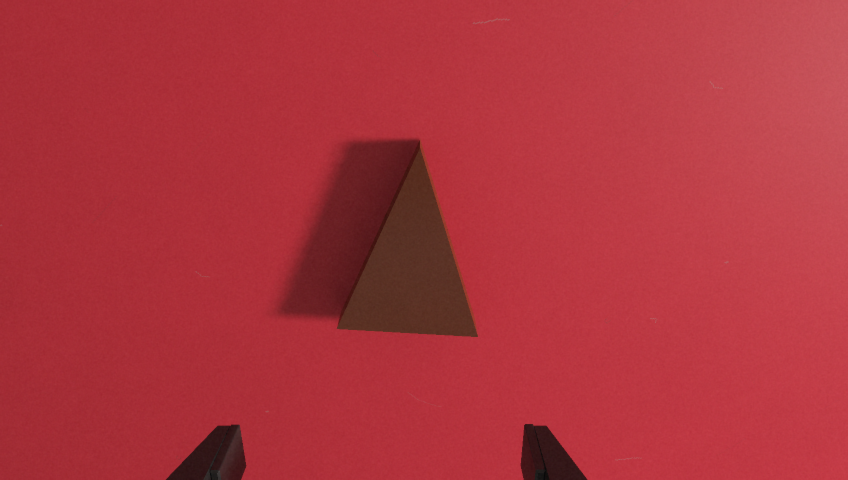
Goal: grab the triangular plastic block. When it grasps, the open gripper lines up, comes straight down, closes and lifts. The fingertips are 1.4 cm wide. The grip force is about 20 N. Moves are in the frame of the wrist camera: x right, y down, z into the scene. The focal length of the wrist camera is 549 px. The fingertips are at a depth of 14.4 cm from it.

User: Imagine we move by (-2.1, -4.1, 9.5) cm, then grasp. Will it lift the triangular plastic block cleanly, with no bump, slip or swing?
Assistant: No.
